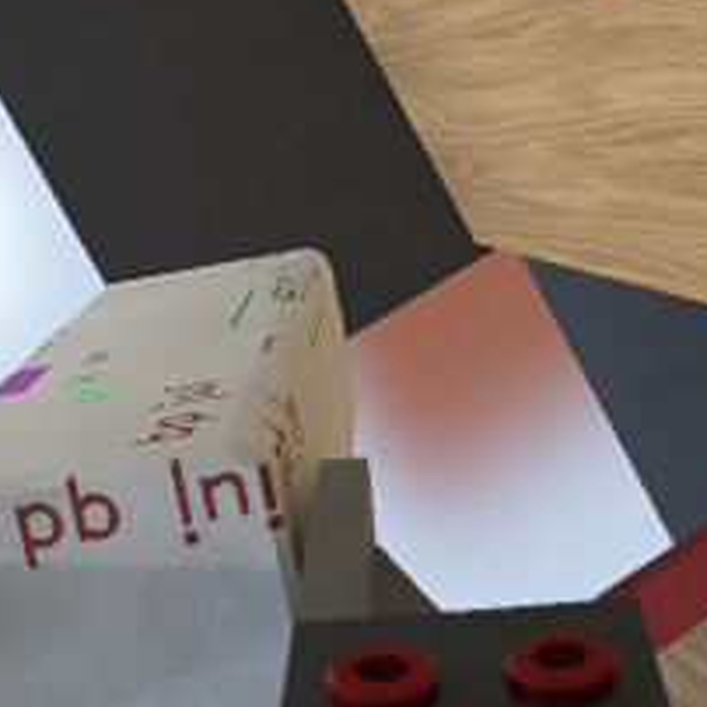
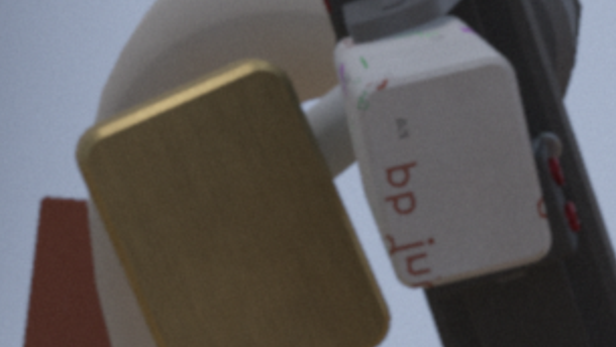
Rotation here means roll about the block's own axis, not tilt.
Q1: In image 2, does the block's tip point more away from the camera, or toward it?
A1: Toward

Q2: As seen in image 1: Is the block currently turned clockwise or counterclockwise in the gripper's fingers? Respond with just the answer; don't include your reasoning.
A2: Counterclockwise

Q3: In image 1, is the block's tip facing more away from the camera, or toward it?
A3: Away

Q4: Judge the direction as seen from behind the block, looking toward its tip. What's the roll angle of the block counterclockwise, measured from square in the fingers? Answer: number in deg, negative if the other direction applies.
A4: 6

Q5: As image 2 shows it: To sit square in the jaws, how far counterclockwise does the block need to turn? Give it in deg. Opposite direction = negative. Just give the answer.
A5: 6

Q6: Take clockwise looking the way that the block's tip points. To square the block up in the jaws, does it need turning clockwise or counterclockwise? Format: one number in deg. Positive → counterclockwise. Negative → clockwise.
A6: -6
